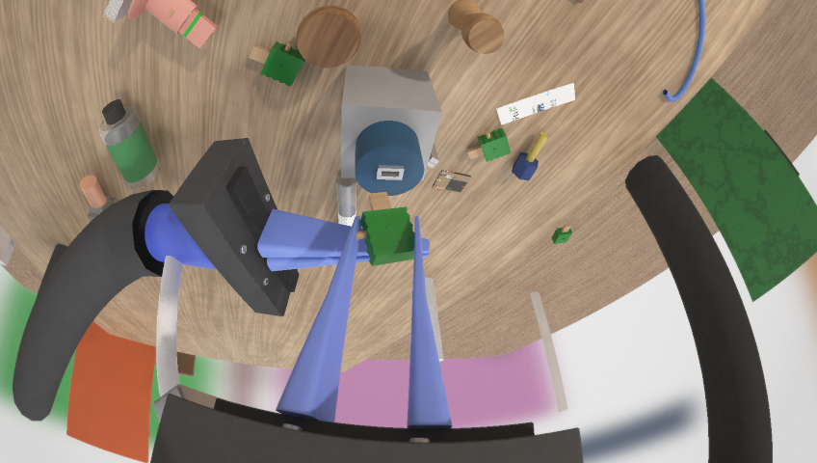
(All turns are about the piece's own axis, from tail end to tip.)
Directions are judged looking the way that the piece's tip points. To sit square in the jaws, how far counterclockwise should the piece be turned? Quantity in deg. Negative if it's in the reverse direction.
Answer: +17
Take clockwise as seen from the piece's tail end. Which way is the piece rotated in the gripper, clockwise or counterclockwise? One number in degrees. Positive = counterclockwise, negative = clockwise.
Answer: -17
